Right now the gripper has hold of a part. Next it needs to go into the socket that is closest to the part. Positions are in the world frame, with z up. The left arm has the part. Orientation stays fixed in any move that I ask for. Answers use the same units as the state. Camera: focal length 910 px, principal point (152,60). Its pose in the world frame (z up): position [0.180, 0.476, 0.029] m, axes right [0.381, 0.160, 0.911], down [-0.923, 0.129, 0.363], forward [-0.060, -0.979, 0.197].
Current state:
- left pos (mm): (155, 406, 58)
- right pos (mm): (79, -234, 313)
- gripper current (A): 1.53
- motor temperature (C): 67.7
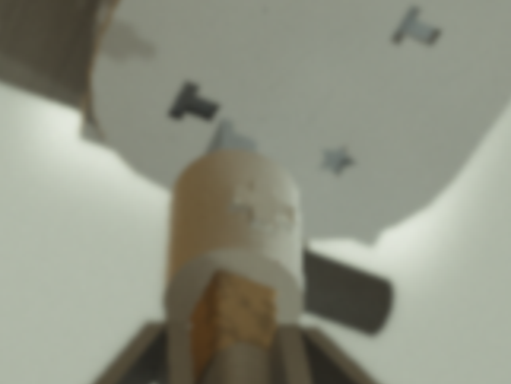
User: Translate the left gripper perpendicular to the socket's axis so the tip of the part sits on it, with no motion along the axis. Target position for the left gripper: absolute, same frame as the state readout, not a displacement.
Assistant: (152, 405, 55)
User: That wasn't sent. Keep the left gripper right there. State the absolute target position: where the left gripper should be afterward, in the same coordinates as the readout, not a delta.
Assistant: (155, 406, 58)
